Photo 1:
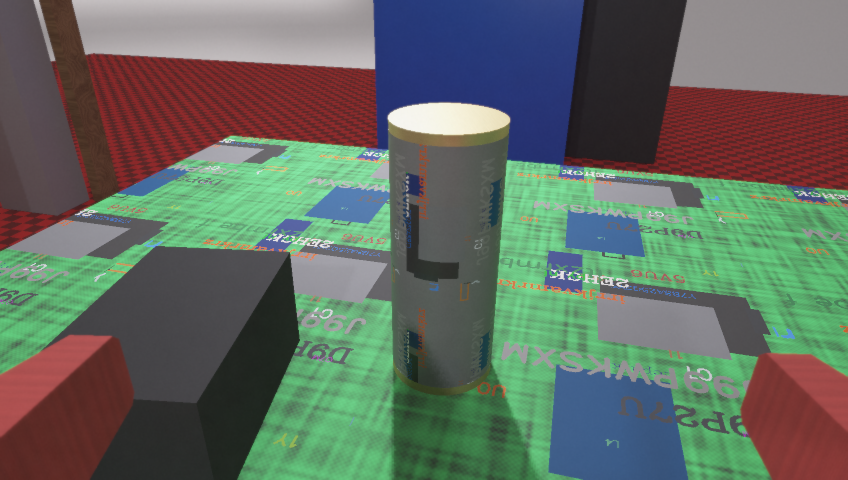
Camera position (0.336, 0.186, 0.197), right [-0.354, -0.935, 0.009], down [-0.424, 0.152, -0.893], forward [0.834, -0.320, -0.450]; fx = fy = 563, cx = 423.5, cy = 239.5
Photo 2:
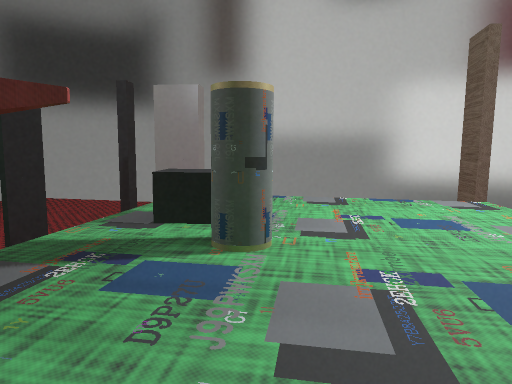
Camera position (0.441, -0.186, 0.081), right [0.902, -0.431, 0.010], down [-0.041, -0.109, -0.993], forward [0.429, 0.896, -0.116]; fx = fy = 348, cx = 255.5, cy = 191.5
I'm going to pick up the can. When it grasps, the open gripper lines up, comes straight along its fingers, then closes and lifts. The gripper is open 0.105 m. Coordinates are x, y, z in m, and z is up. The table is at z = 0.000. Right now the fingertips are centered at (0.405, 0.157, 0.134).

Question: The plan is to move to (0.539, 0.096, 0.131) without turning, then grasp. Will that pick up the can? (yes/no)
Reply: no
